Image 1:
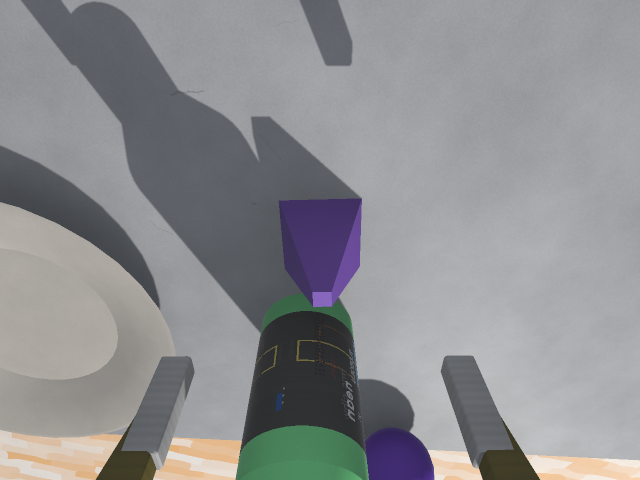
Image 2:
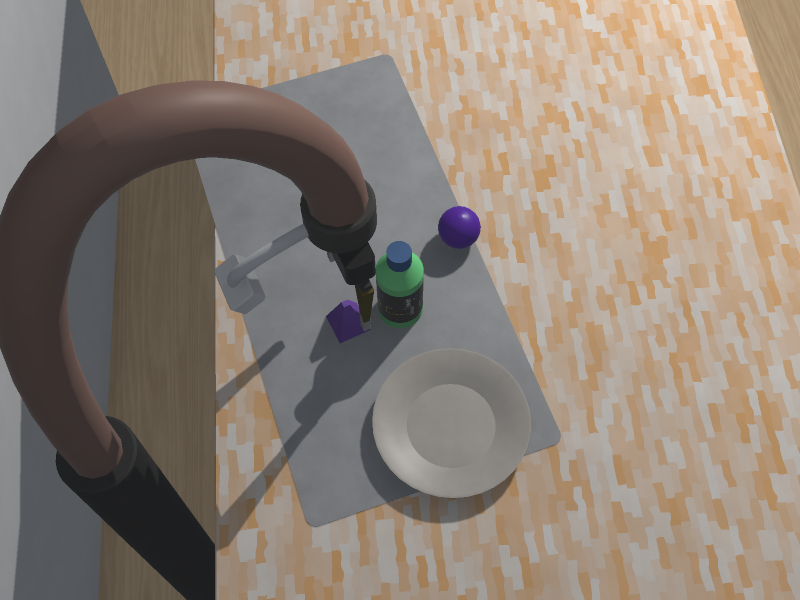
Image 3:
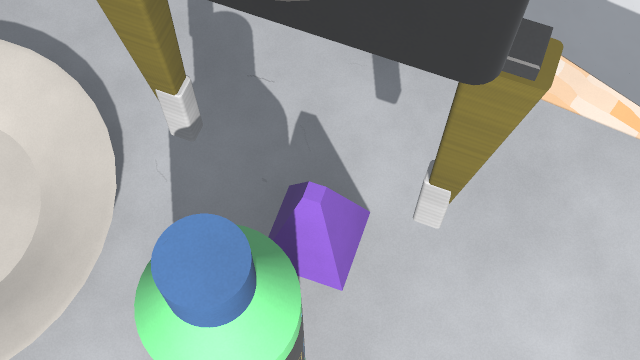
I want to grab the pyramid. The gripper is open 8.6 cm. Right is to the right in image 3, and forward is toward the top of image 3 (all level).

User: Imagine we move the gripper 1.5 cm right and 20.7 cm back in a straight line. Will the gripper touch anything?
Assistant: Yes
